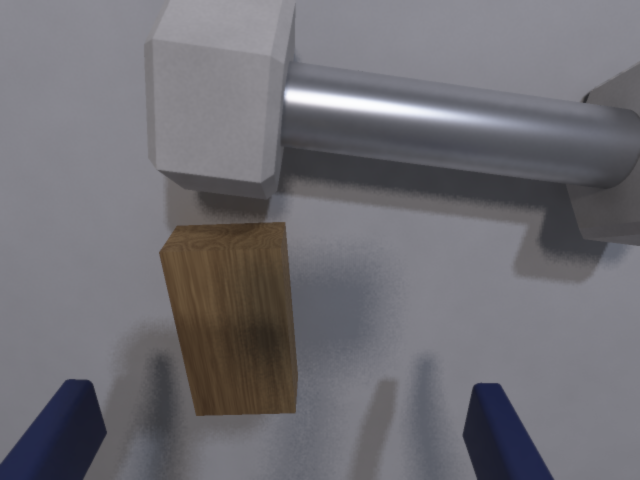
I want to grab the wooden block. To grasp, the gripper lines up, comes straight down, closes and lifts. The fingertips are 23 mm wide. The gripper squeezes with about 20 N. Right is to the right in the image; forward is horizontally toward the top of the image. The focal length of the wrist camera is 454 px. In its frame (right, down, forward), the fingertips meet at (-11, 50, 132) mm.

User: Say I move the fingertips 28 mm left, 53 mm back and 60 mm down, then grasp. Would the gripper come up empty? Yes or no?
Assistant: No

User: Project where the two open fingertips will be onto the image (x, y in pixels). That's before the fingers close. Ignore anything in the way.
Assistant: (121, 390) and (353, 392)

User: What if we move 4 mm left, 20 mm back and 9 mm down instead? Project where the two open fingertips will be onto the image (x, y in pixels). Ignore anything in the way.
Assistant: (111, 431) and (437, 434)

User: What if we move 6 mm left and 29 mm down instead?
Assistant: (118, 344) and (426, 346)

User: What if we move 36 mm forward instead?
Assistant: (69, 305) and (488, 309)

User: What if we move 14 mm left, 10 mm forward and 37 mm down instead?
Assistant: (99, 307) and (401, 309)

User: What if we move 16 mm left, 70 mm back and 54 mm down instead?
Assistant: (148, 426) and (378, 428)

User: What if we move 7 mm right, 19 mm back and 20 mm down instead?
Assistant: (156, 405) and (463, 408)

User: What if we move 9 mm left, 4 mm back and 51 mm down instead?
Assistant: (134, 315) and (405, 317)
